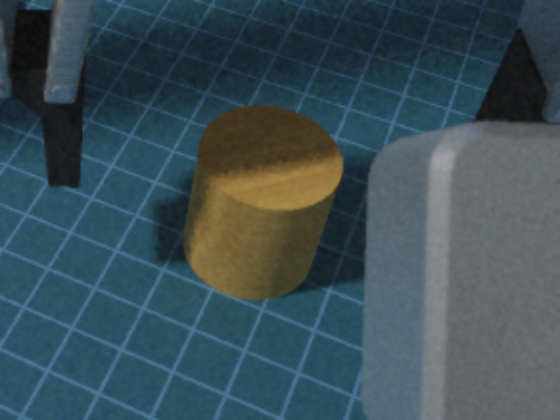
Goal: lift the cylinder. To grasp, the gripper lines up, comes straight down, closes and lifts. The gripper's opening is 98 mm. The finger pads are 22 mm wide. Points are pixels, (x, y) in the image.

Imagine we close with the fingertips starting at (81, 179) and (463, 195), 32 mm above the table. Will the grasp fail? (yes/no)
no
